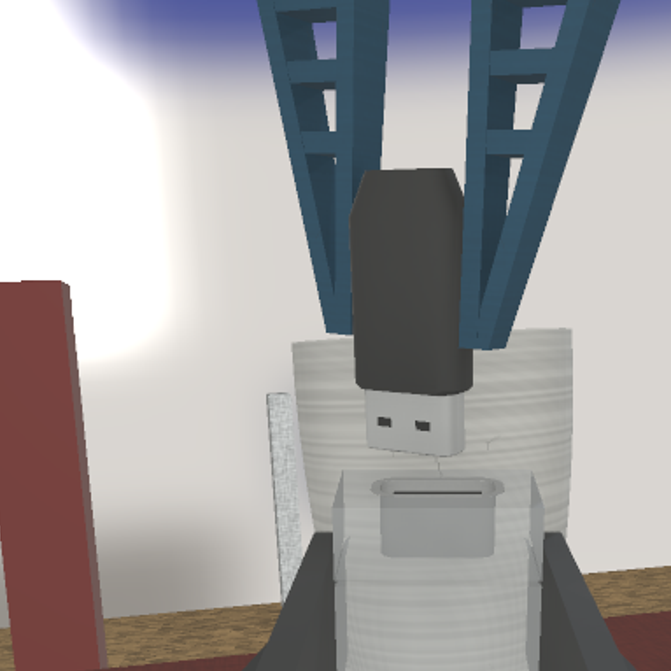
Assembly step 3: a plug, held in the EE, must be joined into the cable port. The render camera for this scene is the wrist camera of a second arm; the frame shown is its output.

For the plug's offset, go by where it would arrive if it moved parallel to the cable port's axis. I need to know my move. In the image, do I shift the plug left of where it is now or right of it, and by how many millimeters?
Right of it, 3.1 mm

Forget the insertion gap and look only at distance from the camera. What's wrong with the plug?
Too far from the camera.

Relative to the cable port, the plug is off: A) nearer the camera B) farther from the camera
B

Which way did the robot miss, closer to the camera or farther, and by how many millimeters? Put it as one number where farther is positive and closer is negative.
+13.1 mm
